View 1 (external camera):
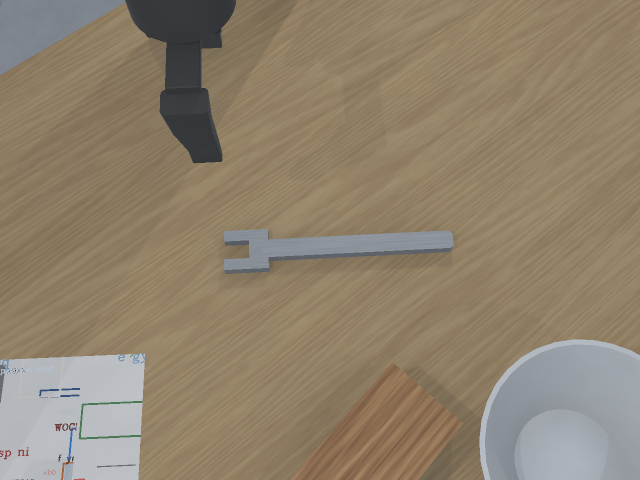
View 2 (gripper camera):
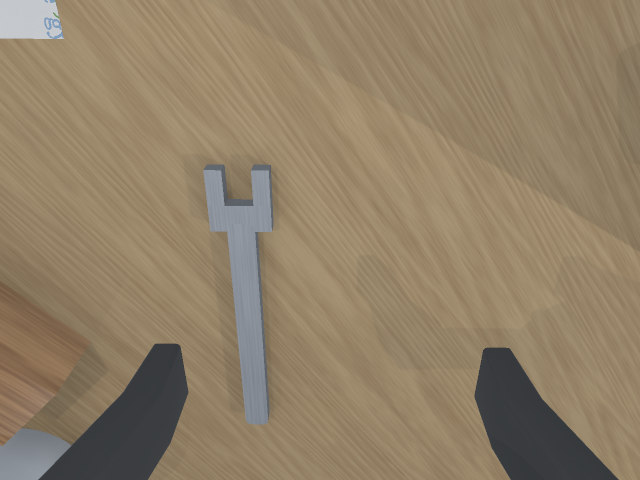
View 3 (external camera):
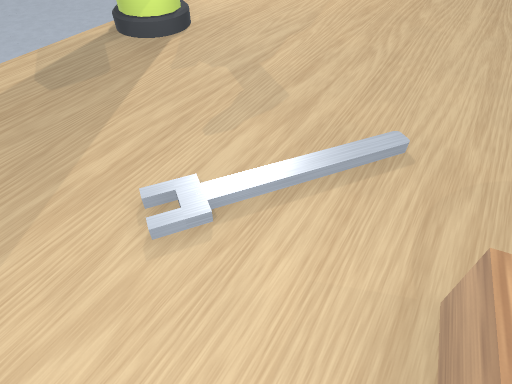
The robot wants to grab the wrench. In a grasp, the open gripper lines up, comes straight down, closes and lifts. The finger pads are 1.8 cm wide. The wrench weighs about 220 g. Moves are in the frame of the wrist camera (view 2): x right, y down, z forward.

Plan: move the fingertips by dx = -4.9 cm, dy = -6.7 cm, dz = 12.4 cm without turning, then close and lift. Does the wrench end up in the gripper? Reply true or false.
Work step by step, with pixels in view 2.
Open fingertips: (156, 178) and (307, 179)
Their height above the table: 0.5 cm
Way in: clear.
The fingers overlap it by 0.4 cm from their tips.
Width at the pads: 3.2 cm
Once gripped, the pads press on it head-on.
Weight: about 220 g
Center of mass: (248, 299), 7.6 cm horizontally from the middle of where it's gripped
The pads can hold that.
Answer: true
